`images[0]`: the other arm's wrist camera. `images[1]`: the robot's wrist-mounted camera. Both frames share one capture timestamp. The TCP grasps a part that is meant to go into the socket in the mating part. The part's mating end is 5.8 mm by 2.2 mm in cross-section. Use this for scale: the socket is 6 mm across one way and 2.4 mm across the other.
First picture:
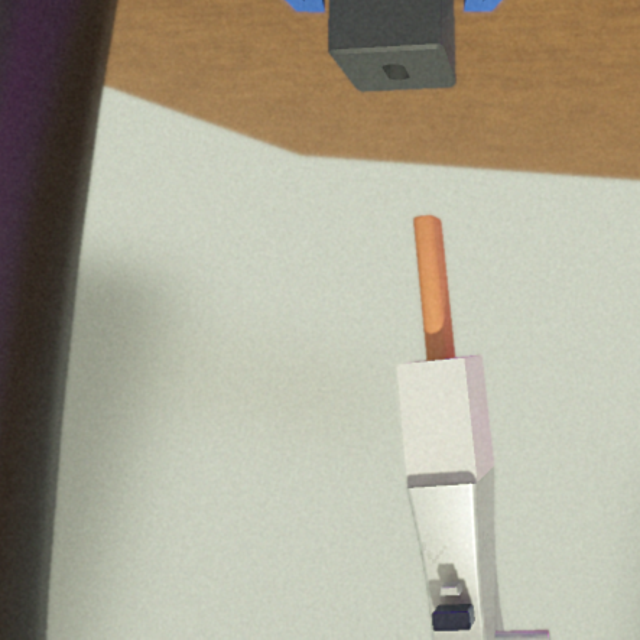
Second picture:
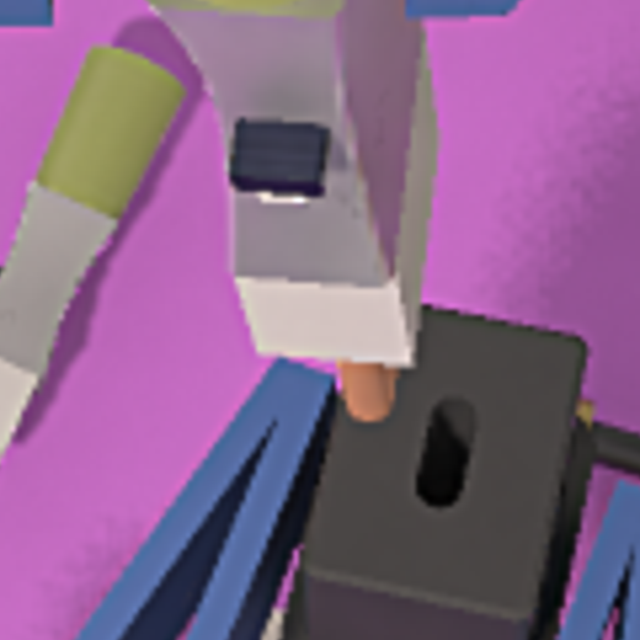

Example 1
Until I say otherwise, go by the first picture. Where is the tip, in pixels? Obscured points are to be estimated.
(427, 218)
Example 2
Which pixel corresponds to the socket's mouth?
(396, 72)
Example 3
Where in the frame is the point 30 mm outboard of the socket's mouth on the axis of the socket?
(398, 357)
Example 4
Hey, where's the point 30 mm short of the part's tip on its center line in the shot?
(459, 536)
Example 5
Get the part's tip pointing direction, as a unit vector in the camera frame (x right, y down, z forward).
[-0.10, -0.96, 0.25]
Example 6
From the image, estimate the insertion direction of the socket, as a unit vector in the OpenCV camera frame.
[-0.01, -0.97, 0.23]
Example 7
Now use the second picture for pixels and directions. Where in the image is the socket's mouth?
(446, 452)
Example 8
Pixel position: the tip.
(374, 364)
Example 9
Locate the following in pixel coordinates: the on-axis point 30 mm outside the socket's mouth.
(466, 227)
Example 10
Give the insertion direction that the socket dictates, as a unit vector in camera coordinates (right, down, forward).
[0.02, 0.31, 0.95]
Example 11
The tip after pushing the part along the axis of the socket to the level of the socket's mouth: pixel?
(372, 473)
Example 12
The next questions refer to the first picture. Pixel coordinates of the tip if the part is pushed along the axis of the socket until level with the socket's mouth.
(424, 65)
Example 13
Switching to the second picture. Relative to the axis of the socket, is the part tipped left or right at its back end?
left
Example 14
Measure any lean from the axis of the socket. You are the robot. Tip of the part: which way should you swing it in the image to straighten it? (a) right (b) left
b
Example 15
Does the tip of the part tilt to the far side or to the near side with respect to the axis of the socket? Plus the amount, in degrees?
near side, 1°
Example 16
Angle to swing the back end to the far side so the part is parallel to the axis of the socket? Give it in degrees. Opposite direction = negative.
-1
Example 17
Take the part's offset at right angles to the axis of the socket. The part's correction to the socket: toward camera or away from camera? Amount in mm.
Away from camera, 1.3 mm.
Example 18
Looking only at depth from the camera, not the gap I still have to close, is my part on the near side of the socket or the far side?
It's on the near side.
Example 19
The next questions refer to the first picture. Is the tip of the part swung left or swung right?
It's swung left.
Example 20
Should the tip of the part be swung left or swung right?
It should be swung right.
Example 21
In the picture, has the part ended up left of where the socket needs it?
No
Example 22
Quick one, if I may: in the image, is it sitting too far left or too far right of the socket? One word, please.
right
